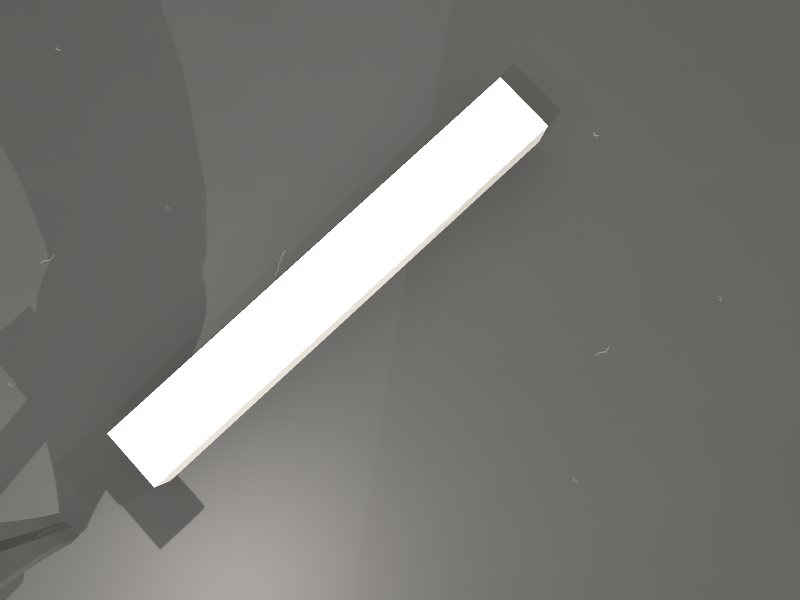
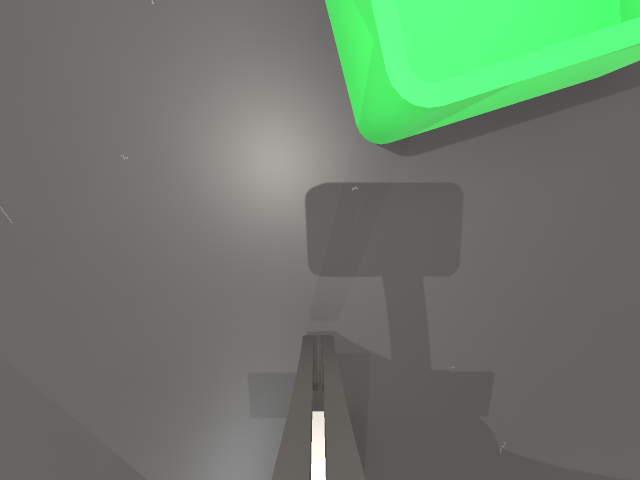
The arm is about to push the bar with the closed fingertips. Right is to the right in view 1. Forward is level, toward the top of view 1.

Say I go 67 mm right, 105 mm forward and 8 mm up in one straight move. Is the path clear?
No
